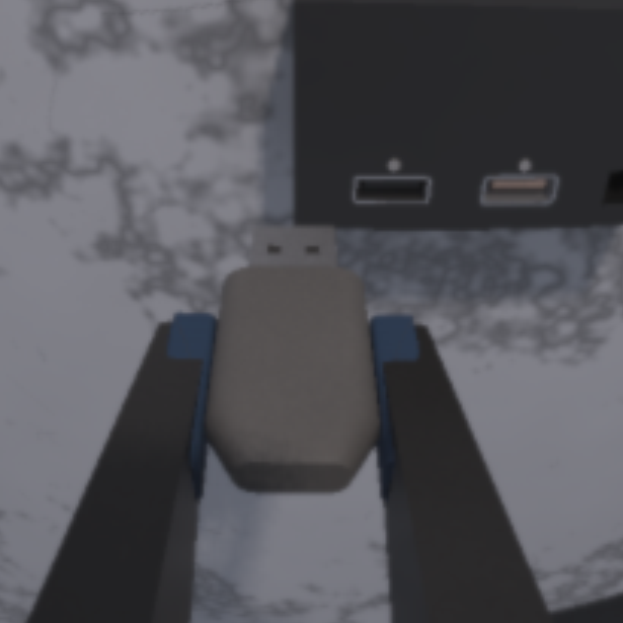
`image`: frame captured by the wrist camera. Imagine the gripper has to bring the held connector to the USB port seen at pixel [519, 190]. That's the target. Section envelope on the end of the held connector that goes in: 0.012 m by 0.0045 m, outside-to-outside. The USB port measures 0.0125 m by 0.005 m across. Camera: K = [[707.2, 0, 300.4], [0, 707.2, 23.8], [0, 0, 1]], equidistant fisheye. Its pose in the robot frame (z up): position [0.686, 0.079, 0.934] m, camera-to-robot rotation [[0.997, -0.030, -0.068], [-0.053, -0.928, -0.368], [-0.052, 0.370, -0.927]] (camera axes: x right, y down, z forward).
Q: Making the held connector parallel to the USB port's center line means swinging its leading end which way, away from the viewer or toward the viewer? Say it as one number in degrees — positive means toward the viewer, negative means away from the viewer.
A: +1
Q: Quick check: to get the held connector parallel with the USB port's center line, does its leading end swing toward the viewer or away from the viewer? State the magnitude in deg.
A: 1 degree toward
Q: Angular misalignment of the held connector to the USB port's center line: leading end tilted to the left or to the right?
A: left
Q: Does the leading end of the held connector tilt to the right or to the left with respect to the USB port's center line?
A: left
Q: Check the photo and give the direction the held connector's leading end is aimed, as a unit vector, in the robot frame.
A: [-0.06, -0.02, -1.00]
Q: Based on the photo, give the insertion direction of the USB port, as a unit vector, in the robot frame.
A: [0.00, 0.00, -1.00]
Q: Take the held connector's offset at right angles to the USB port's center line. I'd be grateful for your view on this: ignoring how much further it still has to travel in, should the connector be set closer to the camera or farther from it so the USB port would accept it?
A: farther
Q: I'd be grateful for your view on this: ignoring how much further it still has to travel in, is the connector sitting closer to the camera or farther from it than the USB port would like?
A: closer
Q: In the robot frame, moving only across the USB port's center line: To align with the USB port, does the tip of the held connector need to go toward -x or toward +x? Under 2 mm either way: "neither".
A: +x
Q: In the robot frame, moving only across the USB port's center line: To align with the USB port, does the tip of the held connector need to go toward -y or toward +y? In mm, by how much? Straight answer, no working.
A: 5.9 mm -y
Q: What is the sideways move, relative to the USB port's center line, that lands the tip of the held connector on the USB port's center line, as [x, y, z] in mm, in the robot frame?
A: [38.1, -5.9, 0.0]
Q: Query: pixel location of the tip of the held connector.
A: [293, 237]
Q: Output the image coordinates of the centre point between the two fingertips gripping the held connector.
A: [293, 336]
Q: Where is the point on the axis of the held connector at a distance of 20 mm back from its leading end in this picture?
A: [293, 333]
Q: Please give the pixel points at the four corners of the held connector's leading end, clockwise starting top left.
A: [252, 224], [335, 225], [334, 249], [253, 248]
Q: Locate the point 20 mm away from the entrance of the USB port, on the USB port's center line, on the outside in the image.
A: [546, 264]
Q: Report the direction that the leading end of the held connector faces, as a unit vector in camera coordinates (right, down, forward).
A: [0.00, -0.35, 0.94]
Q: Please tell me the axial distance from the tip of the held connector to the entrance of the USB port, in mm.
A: 18.2
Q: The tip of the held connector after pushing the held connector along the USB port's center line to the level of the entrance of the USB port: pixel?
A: [300, 170]
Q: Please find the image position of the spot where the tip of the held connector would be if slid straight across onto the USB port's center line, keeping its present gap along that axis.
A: [543, 256]
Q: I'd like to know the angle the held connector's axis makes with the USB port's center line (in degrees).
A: 3
